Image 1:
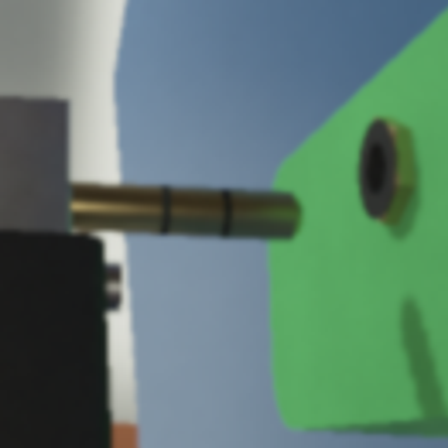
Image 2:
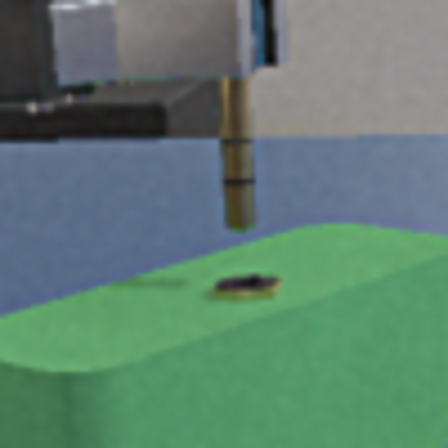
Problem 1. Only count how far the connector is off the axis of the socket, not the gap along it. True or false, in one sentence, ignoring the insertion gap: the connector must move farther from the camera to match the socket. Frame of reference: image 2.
False, it must not move farther from the camera.

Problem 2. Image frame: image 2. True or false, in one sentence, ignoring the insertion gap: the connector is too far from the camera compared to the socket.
True, it is too far from the camera.
